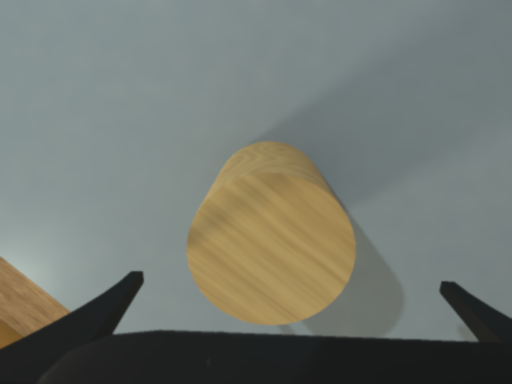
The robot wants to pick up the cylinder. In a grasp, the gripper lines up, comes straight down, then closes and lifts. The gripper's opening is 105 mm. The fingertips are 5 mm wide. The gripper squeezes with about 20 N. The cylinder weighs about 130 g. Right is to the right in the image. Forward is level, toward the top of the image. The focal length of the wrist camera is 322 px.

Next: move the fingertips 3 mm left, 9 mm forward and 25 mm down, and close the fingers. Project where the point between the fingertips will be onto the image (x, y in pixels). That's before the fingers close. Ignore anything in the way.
[278, 228]

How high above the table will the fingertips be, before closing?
55 mm

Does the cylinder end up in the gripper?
Yes

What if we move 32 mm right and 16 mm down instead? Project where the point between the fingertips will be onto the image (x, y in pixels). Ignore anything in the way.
[367, 259]

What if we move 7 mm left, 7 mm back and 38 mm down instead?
[269, 248]

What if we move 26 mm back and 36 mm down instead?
[283, 286]

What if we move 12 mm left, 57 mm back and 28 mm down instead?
[259, 348]

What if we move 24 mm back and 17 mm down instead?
[285, 308]

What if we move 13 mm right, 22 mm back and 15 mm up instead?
[330, 365]

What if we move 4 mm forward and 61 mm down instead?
[282, 210]
